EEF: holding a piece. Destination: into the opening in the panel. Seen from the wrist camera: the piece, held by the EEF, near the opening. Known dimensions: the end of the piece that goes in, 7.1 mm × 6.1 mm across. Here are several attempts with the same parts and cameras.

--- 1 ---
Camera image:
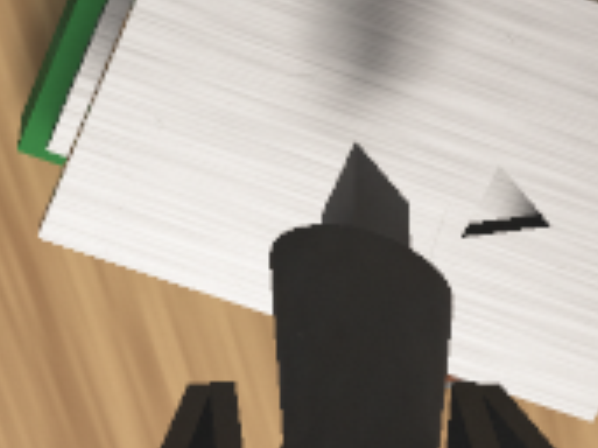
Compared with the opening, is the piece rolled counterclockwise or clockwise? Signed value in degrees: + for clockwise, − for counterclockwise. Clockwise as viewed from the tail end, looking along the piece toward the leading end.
-1
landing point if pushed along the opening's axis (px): [357, 155]

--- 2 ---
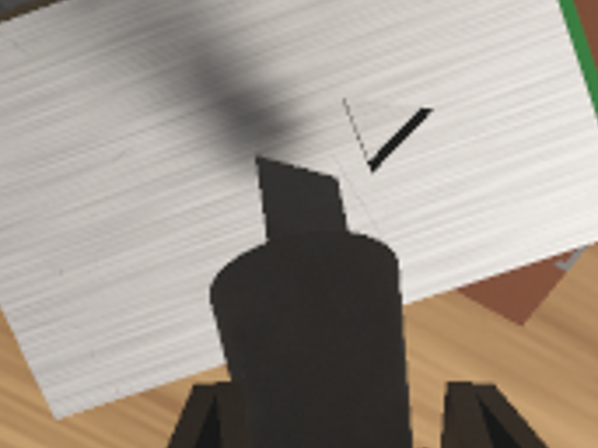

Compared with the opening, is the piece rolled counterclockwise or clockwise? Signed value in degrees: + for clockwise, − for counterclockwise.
8
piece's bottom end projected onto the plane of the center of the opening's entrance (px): [285, 172]

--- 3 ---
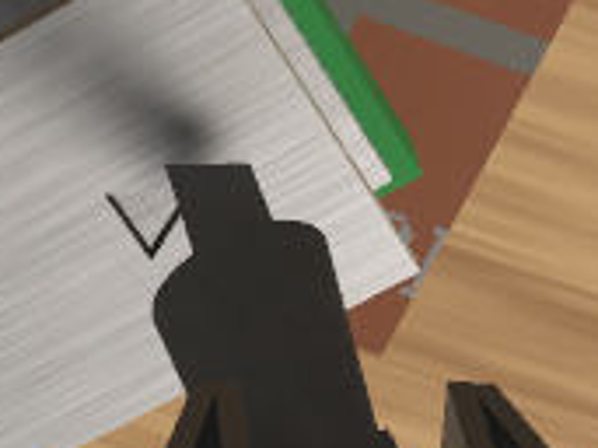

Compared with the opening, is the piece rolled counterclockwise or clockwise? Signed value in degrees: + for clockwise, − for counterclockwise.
4
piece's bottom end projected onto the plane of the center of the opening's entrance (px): [203, 173]

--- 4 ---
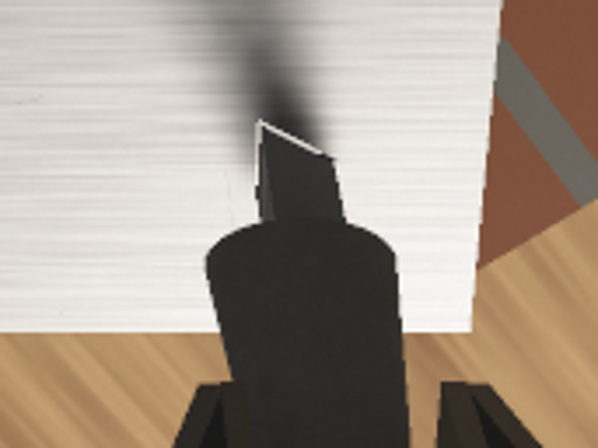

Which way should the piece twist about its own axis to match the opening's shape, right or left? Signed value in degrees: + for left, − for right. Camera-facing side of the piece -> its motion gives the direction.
0
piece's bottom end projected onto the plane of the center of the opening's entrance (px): [283, 160]

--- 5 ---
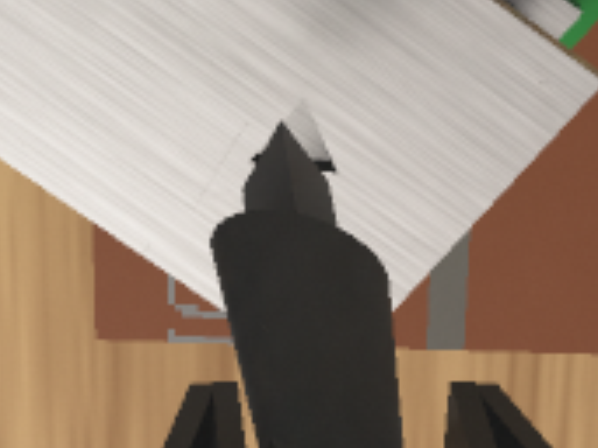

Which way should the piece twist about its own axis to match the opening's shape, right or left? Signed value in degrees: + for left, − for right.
-11
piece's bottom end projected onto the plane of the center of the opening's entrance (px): [284, 119]

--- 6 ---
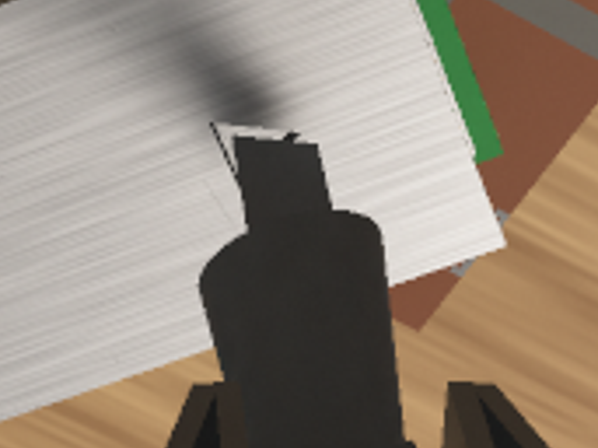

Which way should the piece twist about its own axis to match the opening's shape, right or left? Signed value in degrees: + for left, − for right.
0
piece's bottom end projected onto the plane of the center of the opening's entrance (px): [268, 148]

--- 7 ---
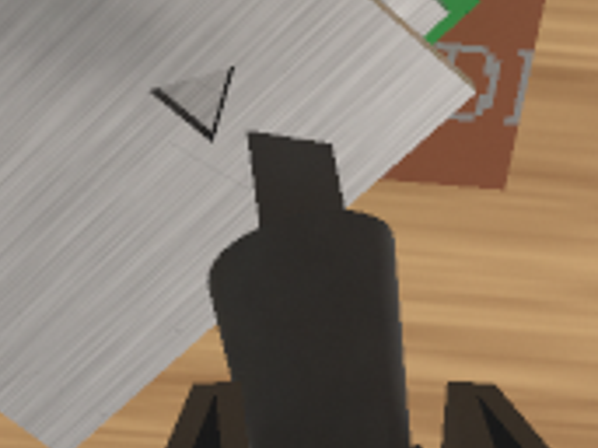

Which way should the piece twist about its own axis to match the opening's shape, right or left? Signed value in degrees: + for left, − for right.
28
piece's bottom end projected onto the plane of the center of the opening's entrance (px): [274, 103]

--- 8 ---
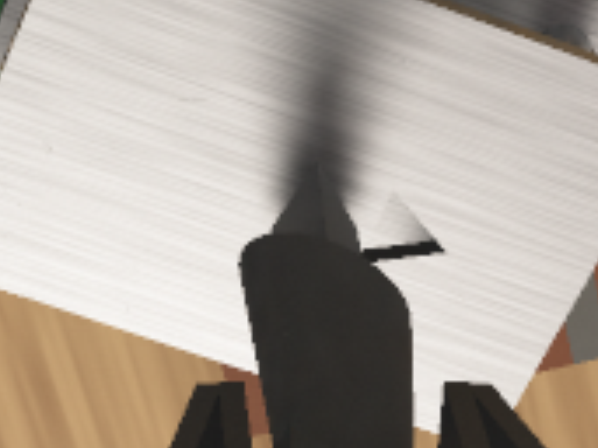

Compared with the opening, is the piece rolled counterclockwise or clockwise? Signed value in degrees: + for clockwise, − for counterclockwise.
9
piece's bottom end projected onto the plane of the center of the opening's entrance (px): [314, 201]
